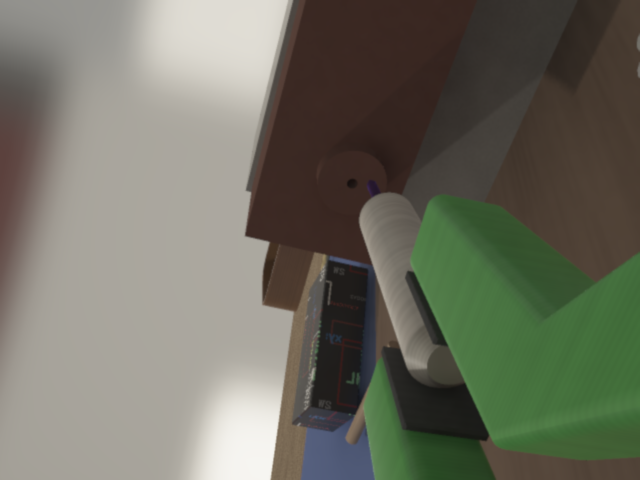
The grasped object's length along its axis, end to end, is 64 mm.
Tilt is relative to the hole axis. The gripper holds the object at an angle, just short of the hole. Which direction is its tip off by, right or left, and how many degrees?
Left, 3 degrees

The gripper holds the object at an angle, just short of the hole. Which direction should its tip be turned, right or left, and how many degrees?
Right, 3 degrees

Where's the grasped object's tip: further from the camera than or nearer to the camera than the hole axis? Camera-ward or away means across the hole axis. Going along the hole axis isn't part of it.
Nearer

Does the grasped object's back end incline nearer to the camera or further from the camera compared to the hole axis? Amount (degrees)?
5° nearer

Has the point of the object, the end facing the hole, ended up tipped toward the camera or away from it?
Away from it

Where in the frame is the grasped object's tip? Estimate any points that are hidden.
x=369, y=180

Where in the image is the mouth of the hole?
x=352, y=183

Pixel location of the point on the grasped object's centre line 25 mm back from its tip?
x=390, y=226

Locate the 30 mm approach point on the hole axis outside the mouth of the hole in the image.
x=365, y=246

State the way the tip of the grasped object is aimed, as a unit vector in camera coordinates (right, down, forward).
[-0.07, -0.40, 0.91]

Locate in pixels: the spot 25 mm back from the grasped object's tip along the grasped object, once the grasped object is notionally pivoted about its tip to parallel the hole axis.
x=385, y=239
